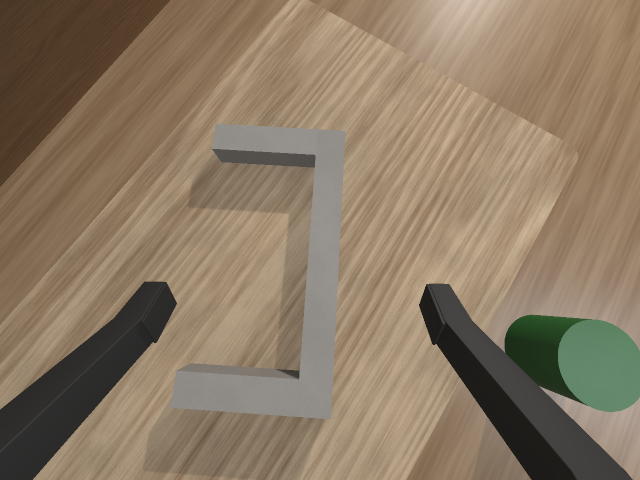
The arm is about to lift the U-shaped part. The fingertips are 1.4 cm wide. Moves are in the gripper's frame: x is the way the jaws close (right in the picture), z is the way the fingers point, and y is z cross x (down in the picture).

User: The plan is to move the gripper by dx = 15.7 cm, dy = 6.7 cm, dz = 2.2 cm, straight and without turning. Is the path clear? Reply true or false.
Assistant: false

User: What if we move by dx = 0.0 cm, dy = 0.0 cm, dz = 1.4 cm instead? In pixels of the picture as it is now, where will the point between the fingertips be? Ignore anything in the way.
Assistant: (299, 271)

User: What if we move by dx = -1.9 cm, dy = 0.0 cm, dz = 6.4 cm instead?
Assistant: (273, 213)

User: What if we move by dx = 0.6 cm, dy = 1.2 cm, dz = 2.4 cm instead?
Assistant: (312, 274)

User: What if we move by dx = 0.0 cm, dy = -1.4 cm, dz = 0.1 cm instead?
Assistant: (295, 270)
